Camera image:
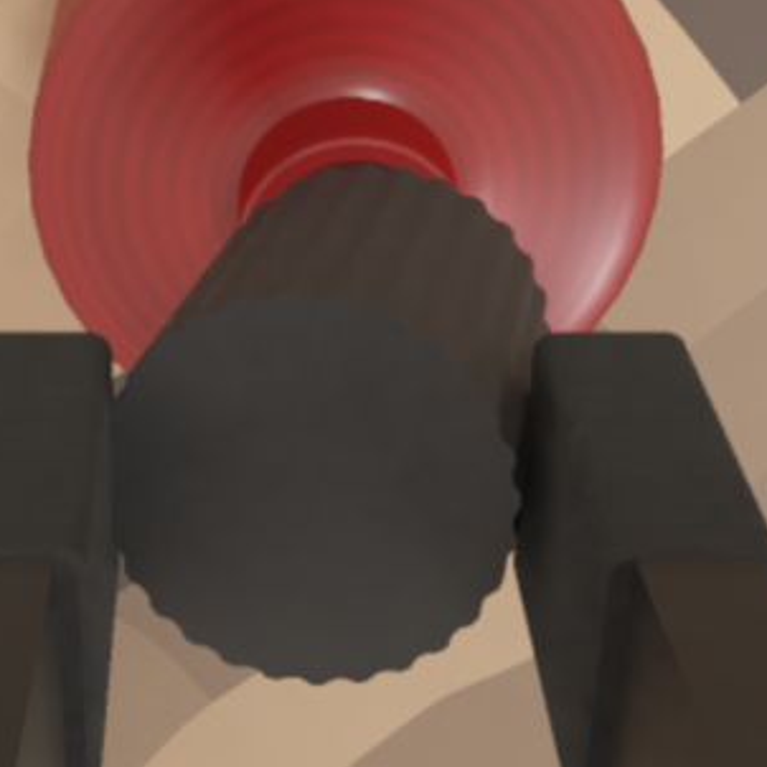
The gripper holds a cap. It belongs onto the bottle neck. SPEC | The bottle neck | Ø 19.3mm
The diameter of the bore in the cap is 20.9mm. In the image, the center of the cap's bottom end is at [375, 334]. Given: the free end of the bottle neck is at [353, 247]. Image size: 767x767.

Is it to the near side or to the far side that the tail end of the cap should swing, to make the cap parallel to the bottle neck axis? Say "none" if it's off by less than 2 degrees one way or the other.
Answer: Far side
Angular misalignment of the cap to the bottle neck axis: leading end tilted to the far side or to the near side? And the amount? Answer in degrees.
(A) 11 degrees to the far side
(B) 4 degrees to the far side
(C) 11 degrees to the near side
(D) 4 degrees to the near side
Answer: A
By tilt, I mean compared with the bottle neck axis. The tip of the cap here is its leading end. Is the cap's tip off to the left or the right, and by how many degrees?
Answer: The right, 11°
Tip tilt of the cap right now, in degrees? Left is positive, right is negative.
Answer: -11°
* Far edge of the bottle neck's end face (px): [366, 347]
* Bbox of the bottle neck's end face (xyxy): [238, 140, 468, 347]
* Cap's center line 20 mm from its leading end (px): [332, 432]
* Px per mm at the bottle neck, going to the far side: 10.8
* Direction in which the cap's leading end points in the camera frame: [0.21, -0.39, 0.89]
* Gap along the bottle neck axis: 15 mm
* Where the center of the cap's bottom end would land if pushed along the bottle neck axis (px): [363, 247]
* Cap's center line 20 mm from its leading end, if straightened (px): [394, 478]
